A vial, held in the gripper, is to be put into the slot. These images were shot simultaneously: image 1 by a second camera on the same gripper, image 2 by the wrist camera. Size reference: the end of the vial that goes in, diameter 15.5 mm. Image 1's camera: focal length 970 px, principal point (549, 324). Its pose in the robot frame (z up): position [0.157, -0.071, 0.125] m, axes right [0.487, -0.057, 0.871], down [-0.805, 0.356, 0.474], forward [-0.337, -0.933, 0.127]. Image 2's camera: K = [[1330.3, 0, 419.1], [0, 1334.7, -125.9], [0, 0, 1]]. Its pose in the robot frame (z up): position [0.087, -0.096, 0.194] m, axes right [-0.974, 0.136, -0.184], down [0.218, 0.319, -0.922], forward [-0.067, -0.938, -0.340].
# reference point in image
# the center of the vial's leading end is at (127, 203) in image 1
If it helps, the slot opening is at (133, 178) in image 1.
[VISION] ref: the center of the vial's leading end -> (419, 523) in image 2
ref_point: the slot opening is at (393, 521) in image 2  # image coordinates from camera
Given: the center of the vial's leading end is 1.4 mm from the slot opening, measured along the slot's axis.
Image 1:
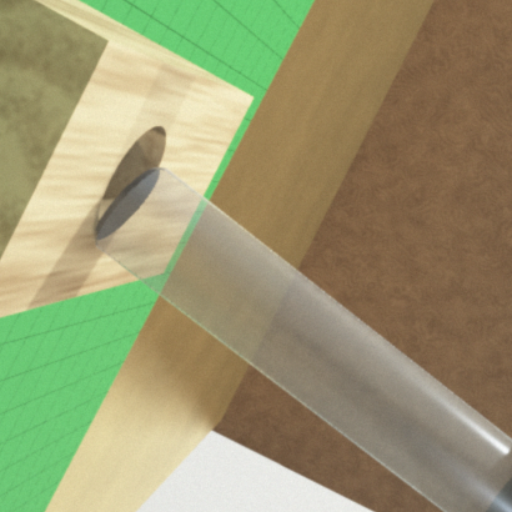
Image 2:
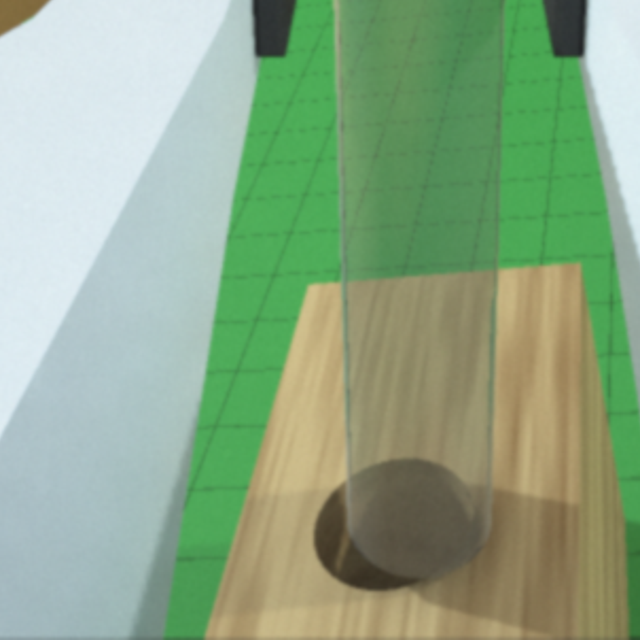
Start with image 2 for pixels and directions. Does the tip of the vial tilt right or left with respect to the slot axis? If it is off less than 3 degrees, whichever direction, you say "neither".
left
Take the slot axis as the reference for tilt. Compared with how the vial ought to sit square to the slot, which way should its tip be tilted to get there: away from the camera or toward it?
Toward it
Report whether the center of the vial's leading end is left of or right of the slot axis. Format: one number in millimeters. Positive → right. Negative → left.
3
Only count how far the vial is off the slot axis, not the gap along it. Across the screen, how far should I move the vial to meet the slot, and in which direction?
3 mm to the left
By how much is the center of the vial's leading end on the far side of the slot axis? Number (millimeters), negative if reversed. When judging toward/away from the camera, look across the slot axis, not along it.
-3
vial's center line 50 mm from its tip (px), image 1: (393, 409)
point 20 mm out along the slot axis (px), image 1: (254, 243)
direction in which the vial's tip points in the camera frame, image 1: [-0.77, -0.62, -0.15]
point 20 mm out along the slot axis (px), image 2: (356, 375)
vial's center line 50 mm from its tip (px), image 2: (419, 119)
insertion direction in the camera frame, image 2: [0.18, 0.92, 0.34]
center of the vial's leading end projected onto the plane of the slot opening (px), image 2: (422, 533)
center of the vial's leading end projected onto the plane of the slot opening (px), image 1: (118, 199)
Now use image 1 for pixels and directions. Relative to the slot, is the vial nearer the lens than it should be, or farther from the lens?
Nearer
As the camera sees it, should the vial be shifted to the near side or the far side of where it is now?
the far side
